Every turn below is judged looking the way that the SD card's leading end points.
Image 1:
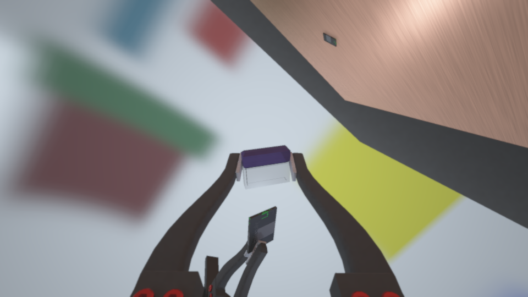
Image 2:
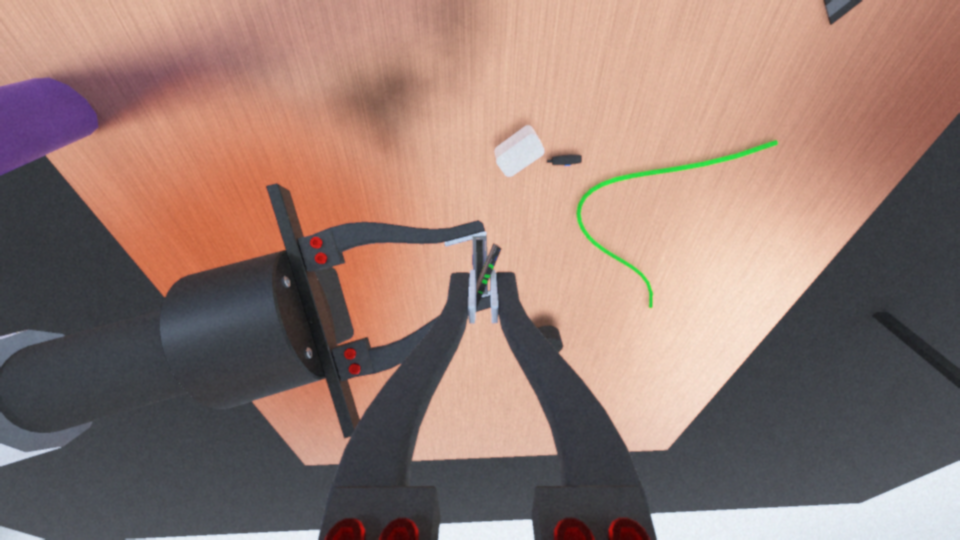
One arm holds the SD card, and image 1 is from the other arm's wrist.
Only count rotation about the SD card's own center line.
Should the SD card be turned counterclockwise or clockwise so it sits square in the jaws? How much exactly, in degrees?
counterclockwise, 23 deg
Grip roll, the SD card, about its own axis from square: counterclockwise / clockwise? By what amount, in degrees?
clockwise, 23 deg
